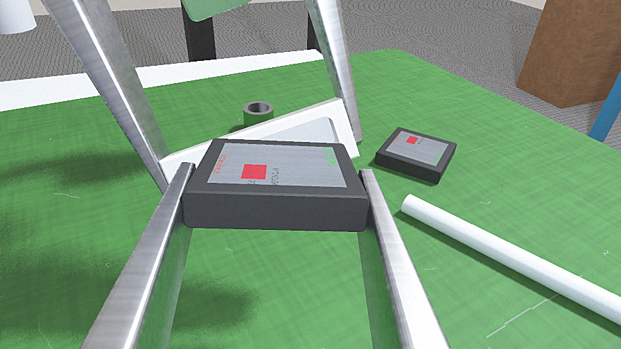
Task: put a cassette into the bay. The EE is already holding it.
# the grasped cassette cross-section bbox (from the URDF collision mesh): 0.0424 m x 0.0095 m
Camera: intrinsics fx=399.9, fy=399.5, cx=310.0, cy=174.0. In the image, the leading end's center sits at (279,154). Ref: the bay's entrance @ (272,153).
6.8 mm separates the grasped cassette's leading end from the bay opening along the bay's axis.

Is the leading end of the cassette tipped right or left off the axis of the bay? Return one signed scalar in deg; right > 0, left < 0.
1
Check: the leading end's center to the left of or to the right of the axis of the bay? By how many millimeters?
Right, 2 mm
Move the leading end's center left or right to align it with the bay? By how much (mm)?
Left, 2 mm
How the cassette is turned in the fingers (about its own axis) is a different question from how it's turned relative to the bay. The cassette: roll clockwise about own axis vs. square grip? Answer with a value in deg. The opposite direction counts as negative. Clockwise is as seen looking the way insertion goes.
0
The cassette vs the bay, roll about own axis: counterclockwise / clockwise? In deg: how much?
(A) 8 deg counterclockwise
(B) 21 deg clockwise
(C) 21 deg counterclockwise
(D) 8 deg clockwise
B
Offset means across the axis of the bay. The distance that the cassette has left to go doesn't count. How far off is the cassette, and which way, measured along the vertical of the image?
1 mm toward the top
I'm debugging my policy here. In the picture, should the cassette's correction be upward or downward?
Downward
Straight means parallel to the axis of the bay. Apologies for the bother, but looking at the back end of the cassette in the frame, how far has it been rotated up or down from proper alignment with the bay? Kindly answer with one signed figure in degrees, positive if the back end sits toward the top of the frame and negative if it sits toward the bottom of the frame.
-9°
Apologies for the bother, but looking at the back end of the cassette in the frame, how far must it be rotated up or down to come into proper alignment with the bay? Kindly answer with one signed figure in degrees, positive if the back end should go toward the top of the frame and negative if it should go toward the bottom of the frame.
+9°
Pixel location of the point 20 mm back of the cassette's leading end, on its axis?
(278,178)
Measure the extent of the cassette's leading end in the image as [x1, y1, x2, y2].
[213, 138, 343, 169]
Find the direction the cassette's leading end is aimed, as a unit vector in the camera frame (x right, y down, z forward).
[-0.06, -0.37, 0.93]
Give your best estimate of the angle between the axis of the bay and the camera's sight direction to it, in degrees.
10 deg
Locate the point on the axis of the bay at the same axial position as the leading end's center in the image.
(272,157)
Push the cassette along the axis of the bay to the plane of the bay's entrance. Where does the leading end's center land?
(279,151)
